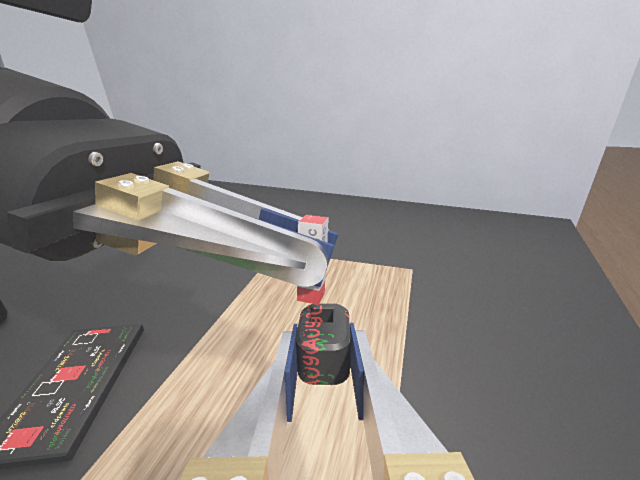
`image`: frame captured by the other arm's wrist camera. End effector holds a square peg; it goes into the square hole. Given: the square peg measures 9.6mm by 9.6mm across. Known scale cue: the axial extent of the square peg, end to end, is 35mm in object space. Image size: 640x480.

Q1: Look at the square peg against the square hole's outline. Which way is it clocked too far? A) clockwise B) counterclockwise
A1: A
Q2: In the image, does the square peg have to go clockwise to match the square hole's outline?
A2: No.
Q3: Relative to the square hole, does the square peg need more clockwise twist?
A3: No.
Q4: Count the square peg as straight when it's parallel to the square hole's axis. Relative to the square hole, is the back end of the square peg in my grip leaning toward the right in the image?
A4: Yes
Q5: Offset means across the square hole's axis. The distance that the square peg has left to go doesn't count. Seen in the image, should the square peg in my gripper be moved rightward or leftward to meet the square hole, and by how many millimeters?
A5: Rightward, 4.3 mm
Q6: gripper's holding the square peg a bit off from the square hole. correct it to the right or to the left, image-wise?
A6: to the right
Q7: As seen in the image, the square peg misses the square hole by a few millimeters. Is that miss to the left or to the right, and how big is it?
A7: To the left, 4.3 mm
